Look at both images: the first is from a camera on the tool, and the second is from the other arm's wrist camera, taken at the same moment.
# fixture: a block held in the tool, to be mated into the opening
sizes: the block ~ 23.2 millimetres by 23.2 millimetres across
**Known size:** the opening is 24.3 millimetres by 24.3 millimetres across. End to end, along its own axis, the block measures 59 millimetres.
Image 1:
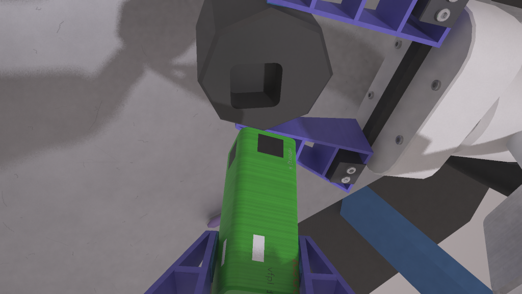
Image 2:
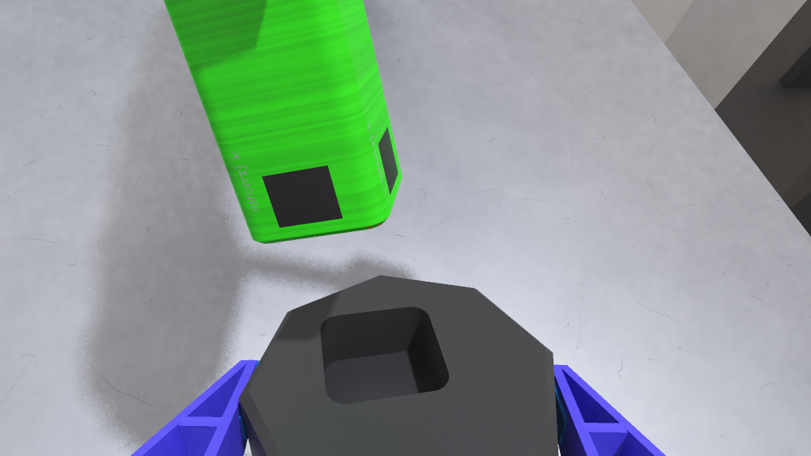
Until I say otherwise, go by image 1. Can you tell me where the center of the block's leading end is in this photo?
(260, 147)
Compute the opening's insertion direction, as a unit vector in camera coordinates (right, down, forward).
[-0.15, -0.67, 0.73]
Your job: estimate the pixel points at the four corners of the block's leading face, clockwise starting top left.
(244, 125), (295, 138), (275, 166), (229, 155)
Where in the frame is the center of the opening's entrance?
(256, 86)
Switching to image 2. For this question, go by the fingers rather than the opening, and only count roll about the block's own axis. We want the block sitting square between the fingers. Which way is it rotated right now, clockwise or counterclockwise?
Right now it's rotated clockwise, by 18°.
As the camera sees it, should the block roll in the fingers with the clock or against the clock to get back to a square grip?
against the clock
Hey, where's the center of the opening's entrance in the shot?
(381, 350)
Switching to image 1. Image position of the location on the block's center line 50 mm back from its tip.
(254, 271)
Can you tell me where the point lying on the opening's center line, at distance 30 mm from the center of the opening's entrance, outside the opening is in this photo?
(266, 126)
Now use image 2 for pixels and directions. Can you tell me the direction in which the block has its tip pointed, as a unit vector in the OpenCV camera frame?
[0.21, 0.89, 0.41]
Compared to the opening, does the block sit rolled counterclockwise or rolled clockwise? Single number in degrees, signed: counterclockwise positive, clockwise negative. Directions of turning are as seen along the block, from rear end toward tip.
-17
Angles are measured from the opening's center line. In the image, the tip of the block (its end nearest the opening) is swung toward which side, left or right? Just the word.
right
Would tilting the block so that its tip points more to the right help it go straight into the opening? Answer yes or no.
no
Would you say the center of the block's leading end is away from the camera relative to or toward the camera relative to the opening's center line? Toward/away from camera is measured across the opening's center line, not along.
away
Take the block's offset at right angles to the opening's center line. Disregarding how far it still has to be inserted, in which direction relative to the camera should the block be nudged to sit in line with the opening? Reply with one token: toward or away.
toward
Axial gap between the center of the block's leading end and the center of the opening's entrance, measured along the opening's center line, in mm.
33.5 mm
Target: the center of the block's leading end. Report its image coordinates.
(333, 208)
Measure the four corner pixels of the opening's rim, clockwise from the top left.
(319, 317), (425, 304), (454, 387), (327, 407)
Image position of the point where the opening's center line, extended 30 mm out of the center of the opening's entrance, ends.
(380, 229)
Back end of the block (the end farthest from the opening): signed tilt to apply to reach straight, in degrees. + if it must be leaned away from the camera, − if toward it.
-10°
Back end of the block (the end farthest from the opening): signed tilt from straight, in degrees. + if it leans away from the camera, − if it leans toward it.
10°
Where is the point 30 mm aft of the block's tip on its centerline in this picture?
(281, 28)
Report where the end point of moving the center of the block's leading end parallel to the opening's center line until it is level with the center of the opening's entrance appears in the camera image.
(342, 346)
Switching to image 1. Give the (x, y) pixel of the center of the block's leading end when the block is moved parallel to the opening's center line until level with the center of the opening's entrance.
(250, 101)
